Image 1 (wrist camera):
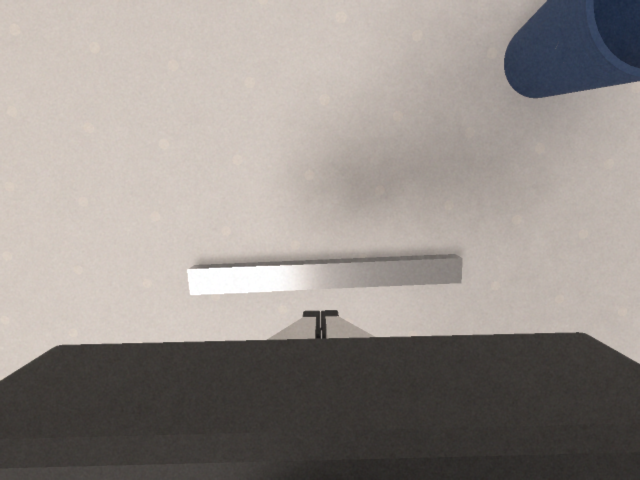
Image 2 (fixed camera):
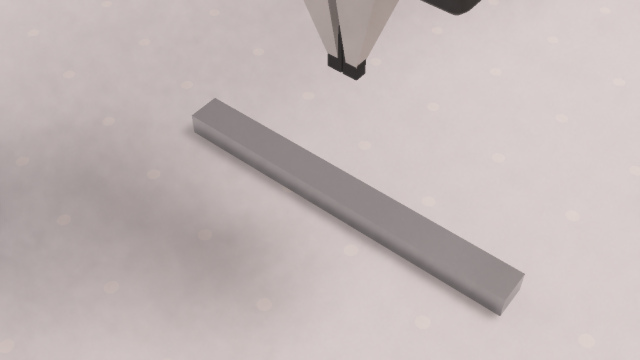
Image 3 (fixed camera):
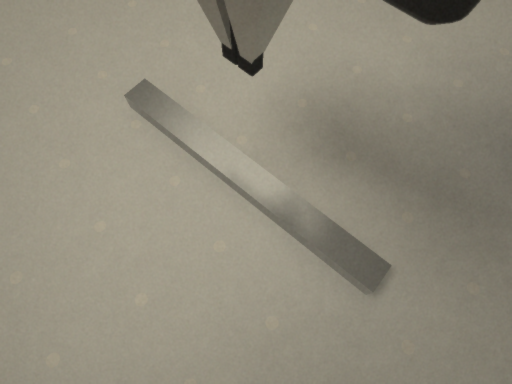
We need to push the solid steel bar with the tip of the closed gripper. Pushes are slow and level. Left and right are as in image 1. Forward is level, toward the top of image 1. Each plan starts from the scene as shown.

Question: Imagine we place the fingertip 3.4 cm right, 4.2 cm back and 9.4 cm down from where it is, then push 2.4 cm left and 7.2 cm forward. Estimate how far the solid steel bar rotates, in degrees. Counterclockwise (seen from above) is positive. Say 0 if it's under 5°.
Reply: 26

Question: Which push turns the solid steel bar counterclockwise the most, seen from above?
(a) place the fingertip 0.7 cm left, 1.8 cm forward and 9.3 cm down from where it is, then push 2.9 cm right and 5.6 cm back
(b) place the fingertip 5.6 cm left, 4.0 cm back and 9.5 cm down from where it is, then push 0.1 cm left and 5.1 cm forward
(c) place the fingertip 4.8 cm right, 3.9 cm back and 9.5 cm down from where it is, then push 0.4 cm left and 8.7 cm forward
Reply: (c)

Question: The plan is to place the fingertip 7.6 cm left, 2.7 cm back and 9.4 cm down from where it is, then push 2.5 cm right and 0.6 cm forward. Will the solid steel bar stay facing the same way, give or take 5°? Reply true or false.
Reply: true

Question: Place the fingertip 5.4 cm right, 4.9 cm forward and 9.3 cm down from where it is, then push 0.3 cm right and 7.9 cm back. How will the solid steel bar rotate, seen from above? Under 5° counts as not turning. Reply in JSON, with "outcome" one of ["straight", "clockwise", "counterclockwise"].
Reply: {"outcome": "clockwise"}

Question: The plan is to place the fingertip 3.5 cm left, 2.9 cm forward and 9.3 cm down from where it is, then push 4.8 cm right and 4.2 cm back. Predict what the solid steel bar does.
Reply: It slides along with almost no turn.

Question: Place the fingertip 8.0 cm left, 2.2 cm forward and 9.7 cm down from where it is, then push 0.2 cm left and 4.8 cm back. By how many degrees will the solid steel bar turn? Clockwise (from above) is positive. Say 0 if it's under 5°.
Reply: -14
